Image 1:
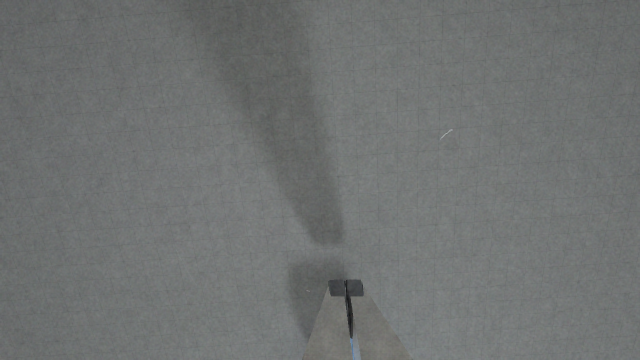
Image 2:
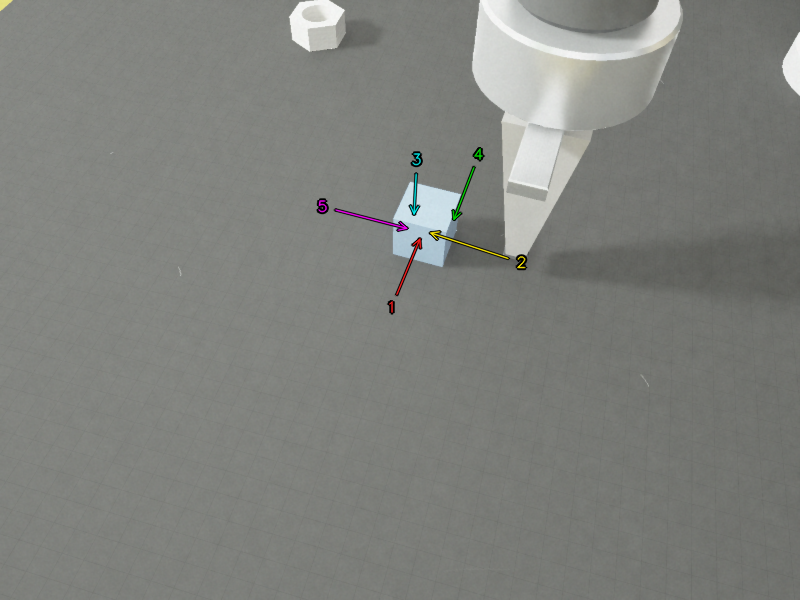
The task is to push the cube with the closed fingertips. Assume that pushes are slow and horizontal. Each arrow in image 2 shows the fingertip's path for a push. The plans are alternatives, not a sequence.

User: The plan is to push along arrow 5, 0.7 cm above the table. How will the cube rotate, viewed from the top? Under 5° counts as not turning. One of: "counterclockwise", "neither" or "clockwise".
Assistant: neither

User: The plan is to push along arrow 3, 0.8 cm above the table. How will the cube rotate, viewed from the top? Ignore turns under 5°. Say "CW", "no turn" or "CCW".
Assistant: CCW

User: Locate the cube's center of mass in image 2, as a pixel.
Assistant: (426, 224)
